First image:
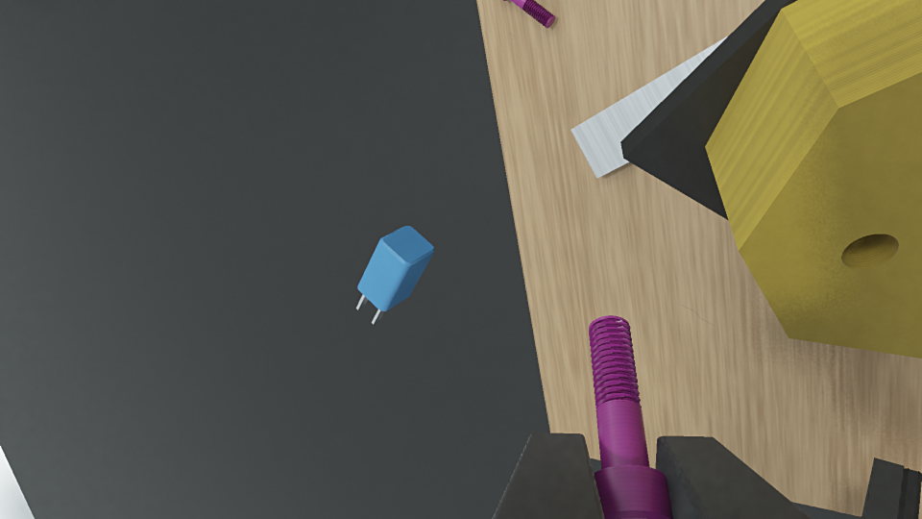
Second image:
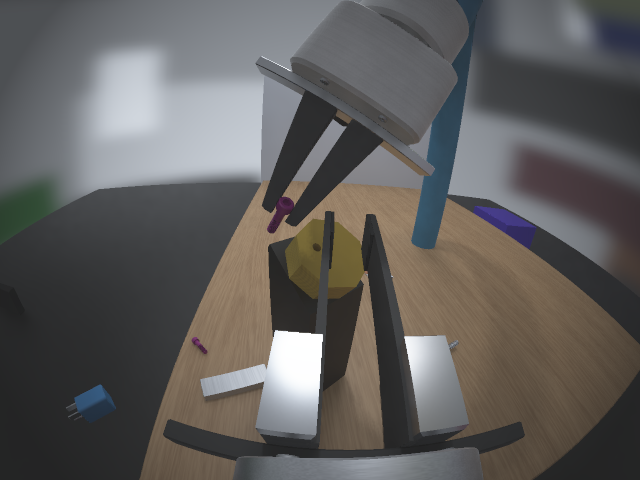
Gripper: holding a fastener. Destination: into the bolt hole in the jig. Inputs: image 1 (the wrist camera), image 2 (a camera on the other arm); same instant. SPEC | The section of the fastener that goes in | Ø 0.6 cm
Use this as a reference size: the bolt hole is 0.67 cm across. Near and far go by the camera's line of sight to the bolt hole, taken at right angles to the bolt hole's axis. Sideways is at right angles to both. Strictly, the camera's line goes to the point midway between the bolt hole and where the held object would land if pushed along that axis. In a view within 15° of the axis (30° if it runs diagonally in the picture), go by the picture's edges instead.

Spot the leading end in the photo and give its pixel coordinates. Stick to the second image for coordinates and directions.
(271, 229)
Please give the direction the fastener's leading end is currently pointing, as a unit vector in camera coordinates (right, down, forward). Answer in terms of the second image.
[-0.45, 0.50, 0.74]
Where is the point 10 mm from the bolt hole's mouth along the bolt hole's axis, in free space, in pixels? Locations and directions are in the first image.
(900, 311)
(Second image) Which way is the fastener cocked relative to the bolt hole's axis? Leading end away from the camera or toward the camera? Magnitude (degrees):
away, 1 deg
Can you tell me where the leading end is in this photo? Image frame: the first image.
(608, 326)
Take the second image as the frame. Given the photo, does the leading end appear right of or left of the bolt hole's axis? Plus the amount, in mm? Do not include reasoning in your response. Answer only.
left, 32 mm
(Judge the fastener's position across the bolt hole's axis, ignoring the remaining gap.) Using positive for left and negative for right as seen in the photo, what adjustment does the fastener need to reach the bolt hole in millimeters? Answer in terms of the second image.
-32 mm
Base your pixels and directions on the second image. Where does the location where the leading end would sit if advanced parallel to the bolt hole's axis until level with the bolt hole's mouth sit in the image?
(269, 233)
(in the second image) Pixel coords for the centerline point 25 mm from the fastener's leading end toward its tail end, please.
(284, 206)
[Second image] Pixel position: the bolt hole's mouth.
(316, 247)
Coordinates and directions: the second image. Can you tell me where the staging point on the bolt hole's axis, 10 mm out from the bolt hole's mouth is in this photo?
(323, 239)
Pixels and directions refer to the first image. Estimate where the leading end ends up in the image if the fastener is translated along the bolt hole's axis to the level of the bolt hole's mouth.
(606, 305)
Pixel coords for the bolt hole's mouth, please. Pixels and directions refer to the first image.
(869, 251)
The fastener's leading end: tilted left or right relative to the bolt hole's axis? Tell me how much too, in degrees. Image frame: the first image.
0 deg
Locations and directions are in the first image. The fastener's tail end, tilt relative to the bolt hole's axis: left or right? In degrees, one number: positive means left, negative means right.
0
